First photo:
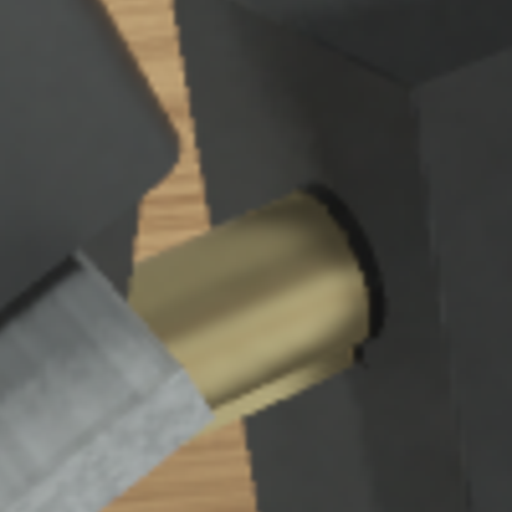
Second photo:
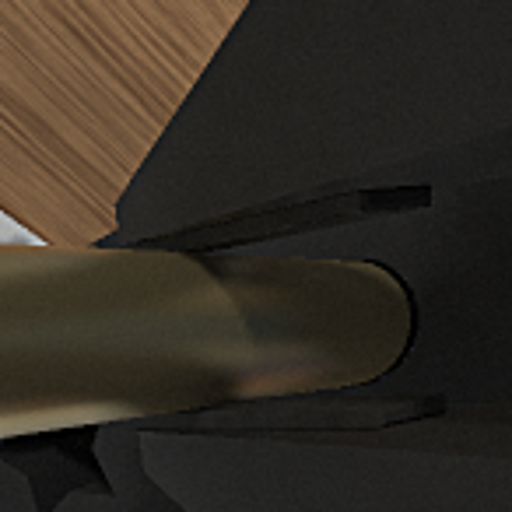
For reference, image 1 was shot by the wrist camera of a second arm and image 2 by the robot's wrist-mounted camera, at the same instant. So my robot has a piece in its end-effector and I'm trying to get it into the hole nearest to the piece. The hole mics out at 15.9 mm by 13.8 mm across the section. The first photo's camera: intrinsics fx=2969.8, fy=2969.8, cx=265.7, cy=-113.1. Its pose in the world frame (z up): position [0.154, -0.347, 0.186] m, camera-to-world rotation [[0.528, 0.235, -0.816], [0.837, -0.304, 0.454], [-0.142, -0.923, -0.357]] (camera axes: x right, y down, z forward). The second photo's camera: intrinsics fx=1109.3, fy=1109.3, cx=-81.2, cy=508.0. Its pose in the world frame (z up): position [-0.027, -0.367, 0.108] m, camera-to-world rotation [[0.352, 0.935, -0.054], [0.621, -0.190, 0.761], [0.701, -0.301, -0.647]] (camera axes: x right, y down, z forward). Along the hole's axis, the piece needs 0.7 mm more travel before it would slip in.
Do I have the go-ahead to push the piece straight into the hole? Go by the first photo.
Not yet. Tilt the piece's tail end 5° to the near side, pivoting on its leading end. Roll it 3° counterclockwise, as seen from its tail end. Then guide it straight in.

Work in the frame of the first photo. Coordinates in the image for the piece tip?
[329, 266]

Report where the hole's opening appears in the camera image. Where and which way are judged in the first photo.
[336, 262]

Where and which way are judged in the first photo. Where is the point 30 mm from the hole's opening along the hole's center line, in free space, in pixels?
[18, 401]

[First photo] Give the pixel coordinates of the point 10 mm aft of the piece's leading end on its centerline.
[224, 313]

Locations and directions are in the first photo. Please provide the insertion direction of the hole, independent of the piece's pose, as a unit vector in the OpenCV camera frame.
[0.84, -0.30, 0.45]

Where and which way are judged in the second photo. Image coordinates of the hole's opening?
[351, 322]

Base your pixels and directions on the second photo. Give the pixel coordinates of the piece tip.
[348, 323]

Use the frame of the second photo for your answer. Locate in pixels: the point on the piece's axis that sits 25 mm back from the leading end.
[241, 328]

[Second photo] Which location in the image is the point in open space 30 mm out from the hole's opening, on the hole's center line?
[242, 343]

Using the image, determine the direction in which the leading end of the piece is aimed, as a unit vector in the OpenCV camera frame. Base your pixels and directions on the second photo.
[0.68, -0.14, 0.72]

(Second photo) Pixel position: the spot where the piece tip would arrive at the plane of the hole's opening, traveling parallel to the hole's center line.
[350, 323]

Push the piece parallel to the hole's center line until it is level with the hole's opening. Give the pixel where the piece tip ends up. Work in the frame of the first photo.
[336, 263]
